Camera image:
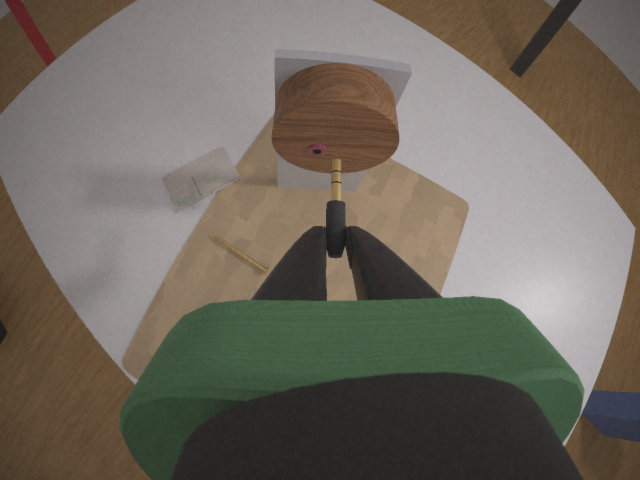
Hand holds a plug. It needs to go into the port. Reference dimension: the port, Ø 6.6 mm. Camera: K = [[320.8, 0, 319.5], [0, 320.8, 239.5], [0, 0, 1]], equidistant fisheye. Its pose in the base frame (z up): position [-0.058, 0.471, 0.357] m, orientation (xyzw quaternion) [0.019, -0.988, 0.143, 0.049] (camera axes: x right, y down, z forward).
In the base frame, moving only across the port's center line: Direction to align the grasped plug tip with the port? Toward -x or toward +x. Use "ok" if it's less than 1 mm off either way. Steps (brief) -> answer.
Move to the right ≈ -13.2 mm, along [-0.99, 0.00, 0.11]
Move away from the viewer ≈ 23.5 mm, along [-0.11, 0.00, -0.99]
x: -13.2 × -0.99 + 23.5 × -0.11 = 10.5 mm
Answer: +x
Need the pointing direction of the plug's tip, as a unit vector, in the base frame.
[-0.01, -1.00, 0.01]
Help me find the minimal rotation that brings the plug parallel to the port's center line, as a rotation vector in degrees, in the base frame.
[0, 0, 0]
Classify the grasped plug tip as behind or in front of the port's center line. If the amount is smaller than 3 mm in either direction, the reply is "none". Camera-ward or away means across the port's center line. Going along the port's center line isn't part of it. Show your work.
Tip at (336, 160), port at (316, 151)
Gap along the axis ≈ 20.8 mm
Pushed straight in, it lands at (336, 133)
Its miss has a component of 18.8 px toward the viewer
Scale that way ≈ 0.8 px/mm
Offset = 18.8 / 0.8 = 23.5 mm
Answer: In front
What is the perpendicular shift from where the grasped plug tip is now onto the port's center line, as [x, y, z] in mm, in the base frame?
[10.6, 0.0, -24.8]
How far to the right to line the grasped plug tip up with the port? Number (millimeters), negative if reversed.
-13.2
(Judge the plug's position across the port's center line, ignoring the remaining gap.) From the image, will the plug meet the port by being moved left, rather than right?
Yes
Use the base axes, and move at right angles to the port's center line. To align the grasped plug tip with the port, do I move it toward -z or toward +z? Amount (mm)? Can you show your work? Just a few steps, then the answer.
Move to the right ≈ -13.2 mm, along [-0.99, 0.00, 0.11]
Move away from the viewer ≈ 23.5 mm, along [-0.11, 0.00, -0.99]
z: -13.2 × 0.11 + 23.5 × -0.99 = -24.7 mm
Answer: -z, 24.7 mm
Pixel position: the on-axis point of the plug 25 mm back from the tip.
(336, 196)
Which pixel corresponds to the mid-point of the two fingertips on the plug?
(335, 235)
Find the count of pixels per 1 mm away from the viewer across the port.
0.7
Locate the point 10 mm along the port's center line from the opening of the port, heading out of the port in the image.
(316, 163)
